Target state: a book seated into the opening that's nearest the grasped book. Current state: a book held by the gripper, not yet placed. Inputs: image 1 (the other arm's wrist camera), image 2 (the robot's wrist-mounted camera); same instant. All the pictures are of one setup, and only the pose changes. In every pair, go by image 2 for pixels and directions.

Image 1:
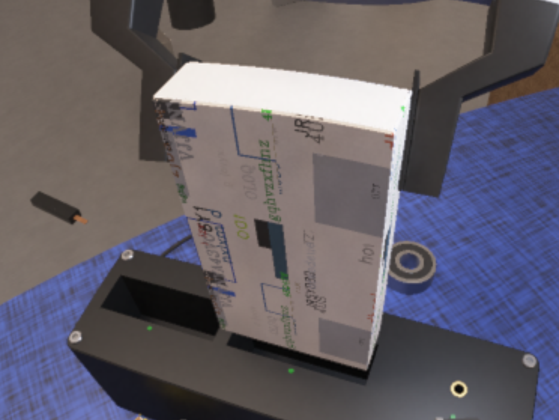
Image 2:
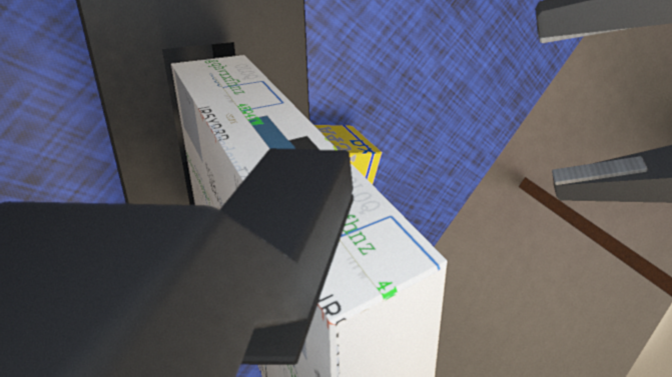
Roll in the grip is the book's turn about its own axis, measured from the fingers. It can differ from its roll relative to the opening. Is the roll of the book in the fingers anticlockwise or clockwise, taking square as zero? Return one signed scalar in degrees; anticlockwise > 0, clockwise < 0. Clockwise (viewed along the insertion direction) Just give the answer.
-5
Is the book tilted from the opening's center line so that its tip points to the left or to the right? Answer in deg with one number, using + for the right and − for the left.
0
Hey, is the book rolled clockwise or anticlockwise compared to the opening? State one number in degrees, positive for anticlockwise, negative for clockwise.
0
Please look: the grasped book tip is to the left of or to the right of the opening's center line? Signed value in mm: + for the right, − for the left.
-0.1
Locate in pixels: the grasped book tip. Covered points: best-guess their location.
[220, 145]

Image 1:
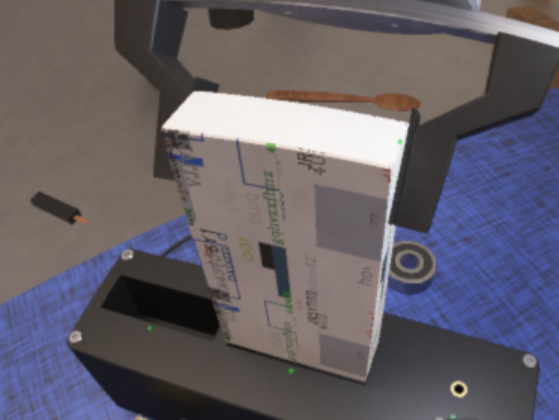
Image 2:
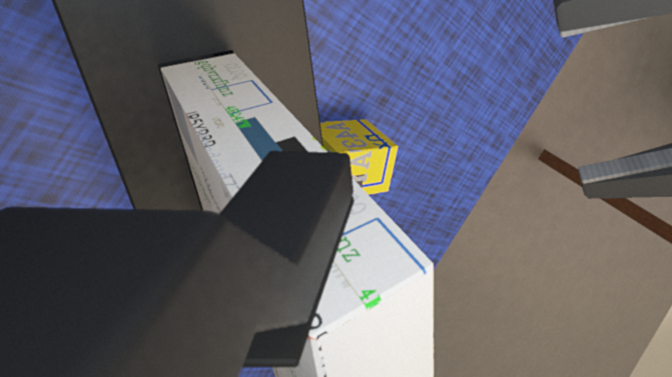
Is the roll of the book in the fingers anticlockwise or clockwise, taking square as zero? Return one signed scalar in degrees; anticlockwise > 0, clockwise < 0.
0
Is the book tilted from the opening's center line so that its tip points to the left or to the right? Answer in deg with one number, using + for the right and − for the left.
0
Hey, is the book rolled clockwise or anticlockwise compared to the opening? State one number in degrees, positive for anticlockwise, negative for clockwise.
0
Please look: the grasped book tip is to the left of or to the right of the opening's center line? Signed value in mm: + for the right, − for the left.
0.0
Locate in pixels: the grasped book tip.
[220, 144]

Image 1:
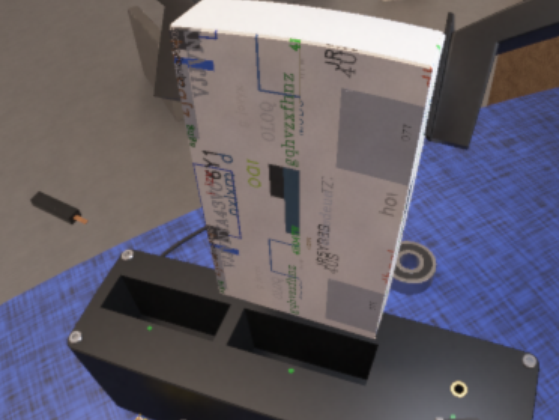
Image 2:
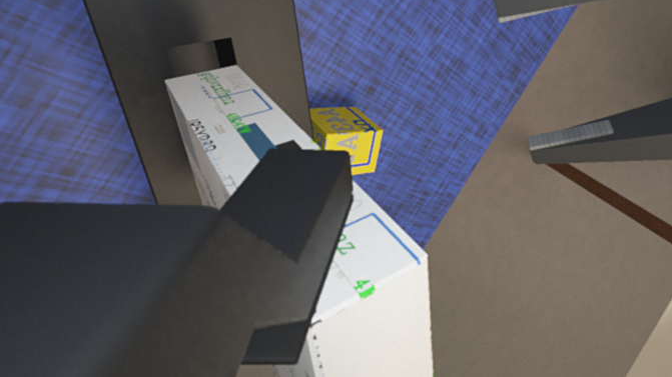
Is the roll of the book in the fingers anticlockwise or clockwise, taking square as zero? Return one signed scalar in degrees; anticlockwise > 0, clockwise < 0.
0
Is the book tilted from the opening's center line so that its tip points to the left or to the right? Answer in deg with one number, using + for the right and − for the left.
0
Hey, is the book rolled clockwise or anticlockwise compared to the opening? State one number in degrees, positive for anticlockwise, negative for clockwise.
0
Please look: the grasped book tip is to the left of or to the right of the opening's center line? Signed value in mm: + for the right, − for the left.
-5.2
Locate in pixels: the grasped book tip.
[224, 156]

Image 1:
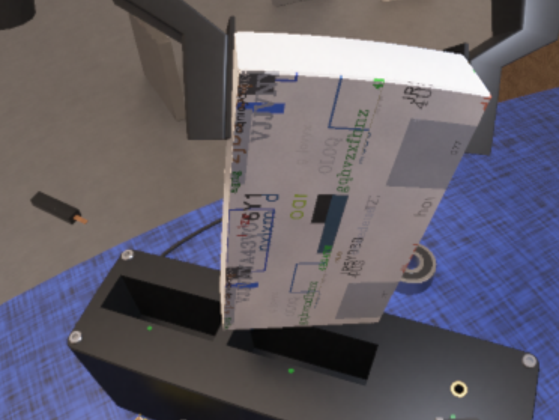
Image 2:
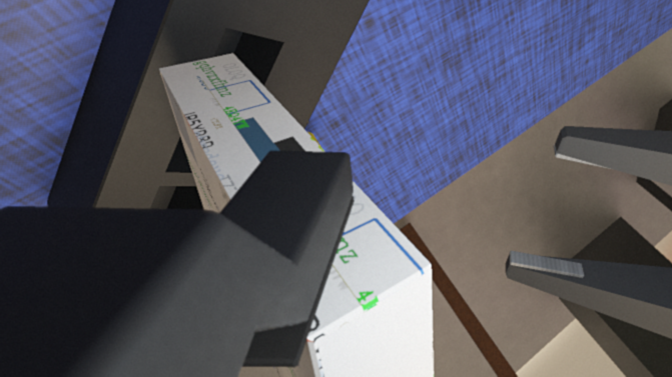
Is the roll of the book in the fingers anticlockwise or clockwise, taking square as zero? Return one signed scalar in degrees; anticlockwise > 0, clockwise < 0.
1
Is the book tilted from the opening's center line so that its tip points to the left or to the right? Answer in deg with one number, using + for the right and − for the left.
-4
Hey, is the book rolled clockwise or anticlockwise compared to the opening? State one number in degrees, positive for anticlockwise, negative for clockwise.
28
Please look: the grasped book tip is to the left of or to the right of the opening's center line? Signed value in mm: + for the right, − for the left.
-5.6
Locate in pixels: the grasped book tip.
[220, 144]

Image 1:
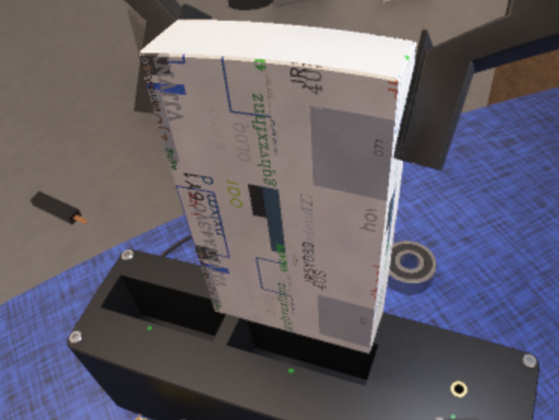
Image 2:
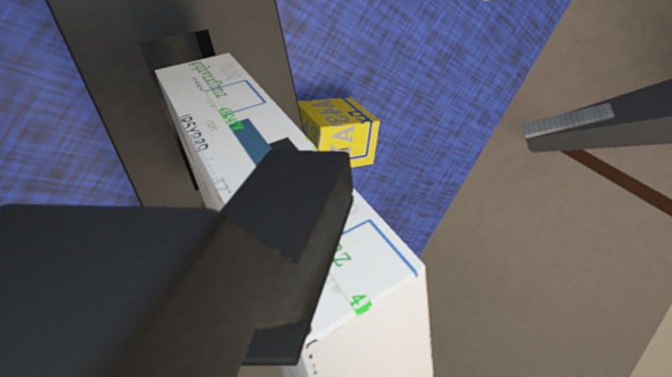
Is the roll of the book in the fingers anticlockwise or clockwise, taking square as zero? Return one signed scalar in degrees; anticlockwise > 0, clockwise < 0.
3
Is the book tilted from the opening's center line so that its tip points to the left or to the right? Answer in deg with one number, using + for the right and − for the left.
0
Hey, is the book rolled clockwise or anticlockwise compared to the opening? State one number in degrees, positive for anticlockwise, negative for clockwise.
0
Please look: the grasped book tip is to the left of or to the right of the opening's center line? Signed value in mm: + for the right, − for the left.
0.2
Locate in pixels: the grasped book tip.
[220, 144]
